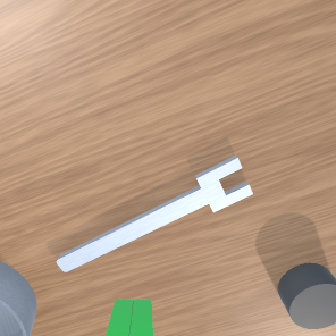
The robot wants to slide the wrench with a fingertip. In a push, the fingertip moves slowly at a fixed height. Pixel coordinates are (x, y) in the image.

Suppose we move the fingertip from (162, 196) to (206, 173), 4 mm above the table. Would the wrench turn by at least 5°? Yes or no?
No
